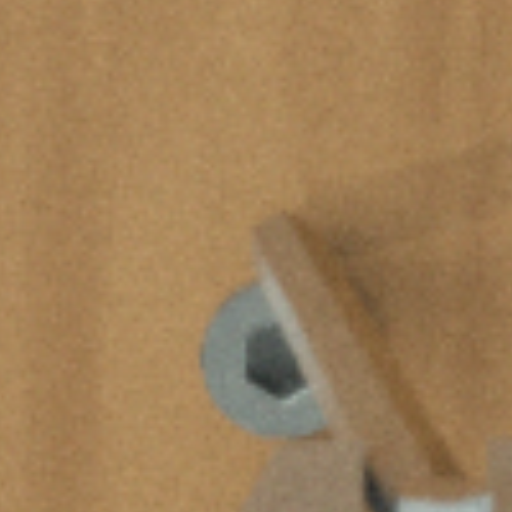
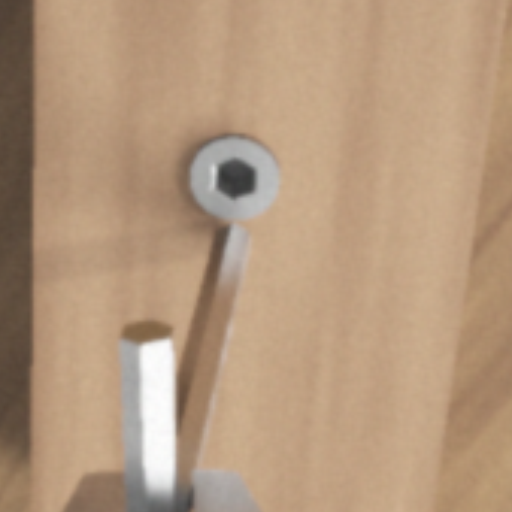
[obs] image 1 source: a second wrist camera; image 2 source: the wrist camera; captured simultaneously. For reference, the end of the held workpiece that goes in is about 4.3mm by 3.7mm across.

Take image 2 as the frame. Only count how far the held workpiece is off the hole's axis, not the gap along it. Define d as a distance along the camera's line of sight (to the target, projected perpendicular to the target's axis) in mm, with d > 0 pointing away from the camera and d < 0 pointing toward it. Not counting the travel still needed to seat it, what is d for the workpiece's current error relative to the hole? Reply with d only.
6.7
